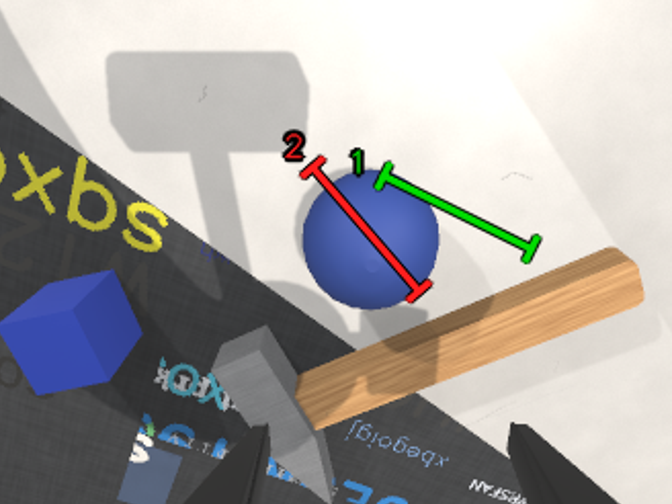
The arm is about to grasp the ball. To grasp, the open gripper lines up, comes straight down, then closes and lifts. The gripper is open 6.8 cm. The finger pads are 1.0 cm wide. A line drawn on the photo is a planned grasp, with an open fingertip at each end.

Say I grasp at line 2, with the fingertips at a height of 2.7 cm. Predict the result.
It's held firmly, and lifts cleanly.
